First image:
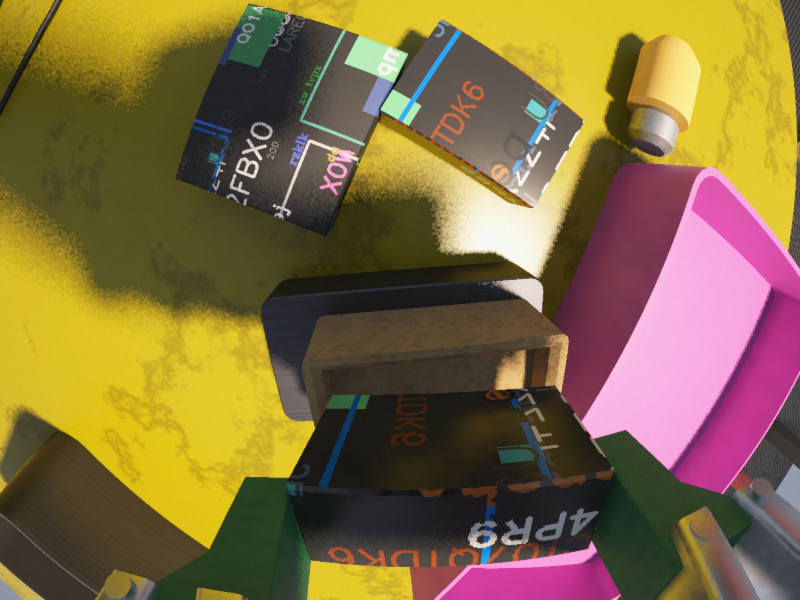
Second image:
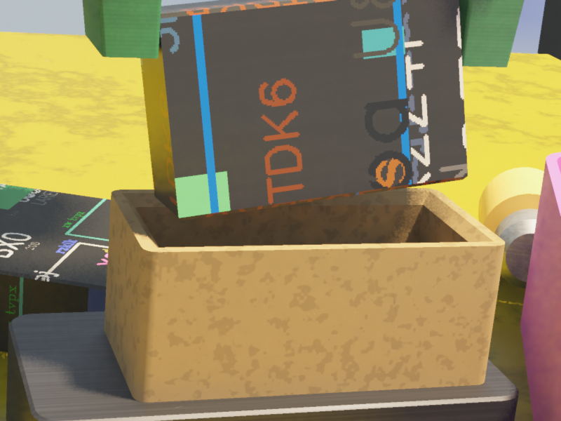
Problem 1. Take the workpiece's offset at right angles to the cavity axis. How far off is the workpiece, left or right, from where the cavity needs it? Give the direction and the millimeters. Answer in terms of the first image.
0.8 mm left
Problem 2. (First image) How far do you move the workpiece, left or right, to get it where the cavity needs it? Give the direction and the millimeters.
0.8 mm right
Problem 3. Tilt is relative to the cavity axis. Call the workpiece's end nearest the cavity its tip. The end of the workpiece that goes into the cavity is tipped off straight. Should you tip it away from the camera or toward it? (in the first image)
toward
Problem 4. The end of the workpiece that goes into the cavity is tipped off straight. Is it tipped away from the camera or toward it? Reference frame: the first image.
away
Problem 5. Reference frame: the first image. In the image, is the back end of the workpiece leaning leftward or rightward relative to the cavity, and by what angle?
Leftward, 6°
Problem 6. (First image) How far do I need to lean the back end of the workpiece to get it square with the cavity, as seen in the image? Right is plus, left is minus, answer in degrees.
6°
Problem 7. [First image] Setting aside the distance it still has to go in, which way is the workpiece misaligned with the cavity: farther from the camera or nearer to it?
Farther
